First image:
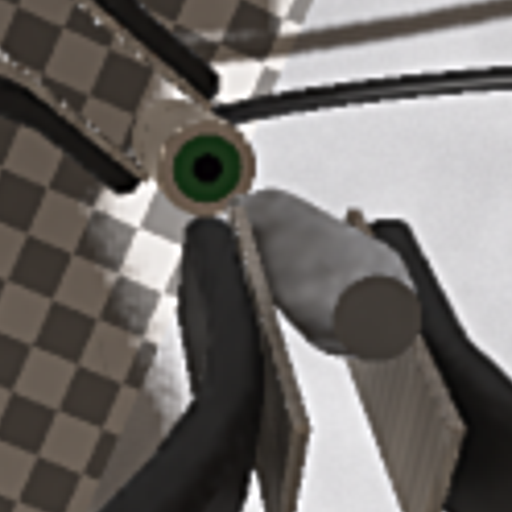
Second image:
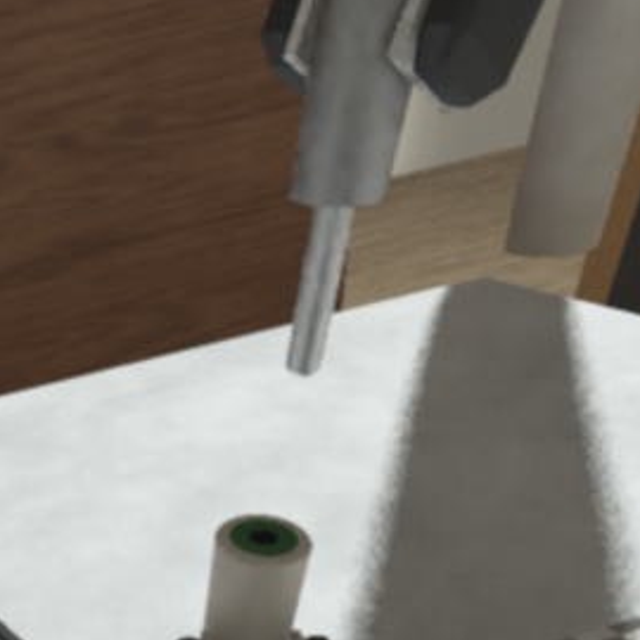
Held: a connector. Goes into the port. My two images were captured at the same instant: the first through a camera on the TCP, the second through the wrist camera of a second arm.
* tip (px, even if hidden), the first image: (241, 210)
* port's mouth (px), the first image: (207, 168)
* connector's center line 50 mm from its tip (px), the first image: (356, 301)
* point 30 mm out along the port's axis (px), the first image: (255, 209)
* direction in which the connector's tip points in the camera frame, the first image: [0.03, -0.10, 0.99]
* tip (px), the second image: (301, 371)
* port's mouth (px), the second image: (263, 537)
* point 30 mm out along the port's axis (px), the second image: (305, 311)
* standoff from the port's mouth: 23.1 mm
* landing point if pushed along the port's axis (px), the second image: (270, 534)
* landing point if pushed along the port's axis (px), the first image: (206, 178)

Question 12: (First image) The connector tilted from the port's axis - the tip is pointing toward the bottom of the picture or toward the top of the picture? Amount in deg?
down, 3°

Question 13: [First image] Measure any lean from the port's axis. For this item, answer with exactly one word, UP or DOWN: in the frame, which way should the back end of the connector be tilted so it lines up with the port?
DOWN

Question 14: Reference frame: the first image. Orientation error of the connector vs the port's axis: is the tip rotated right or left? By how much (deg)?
right, 2°

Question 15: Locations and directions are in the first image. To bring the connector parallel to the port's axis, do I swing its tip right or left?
left

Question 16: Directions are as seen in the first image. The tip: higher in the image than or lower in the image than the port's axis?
lower
